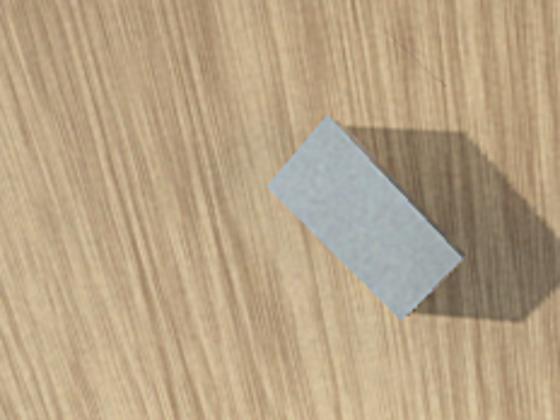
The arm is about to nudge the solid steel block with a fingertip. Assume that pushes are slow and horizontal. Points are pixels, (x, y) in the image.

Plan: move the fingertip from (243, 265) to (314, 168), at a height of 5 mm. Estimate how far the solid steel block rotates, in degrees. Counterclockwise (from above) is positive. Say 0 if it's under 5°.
-33
